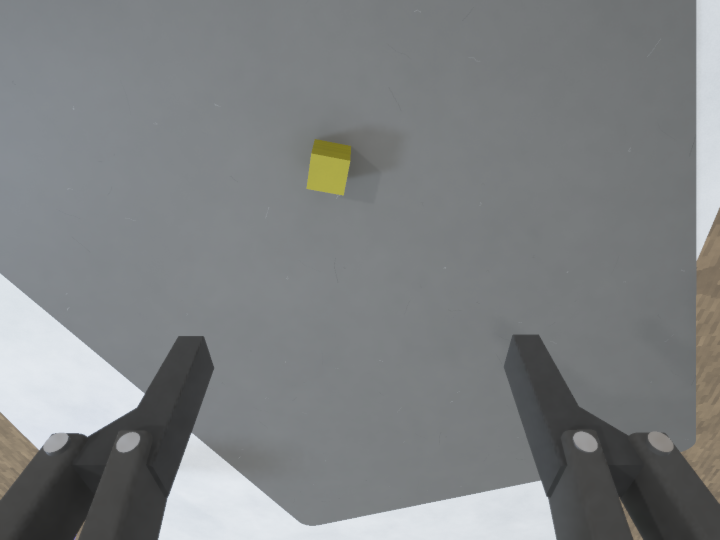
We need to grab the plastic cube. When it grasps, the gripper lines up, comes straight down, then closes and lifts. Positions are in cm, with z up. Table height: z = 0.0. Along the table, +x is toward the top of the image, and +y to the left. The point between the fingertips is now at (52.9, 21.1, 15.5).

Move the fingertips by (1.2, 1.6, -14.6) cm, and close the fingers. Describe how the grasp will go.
The fingers miss it, and close on air.

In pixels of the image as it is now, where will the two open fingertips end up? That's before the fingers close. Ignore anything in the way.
(252, 128) and (410, 126)

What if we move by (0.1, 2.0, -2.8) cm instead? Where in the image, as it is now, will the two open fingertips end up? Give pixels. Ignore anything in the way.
(173, 284) and (425, 283)
